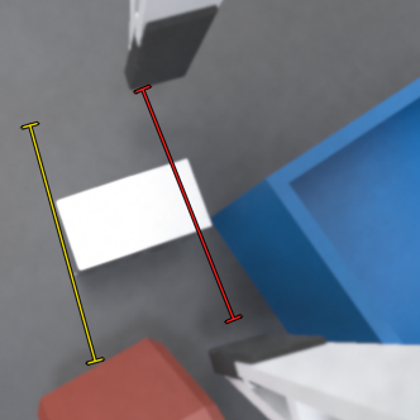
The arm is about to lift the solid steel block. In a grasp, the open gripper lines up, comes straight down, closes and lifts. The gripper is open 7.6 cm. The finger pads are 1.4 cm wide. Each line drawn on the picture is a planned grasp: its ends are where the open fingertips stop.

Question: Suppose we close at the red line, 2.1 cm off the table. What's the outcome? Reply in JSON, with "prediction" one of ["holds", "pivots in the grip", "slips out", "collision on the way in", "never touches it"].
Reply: {"prediction": "holds"}
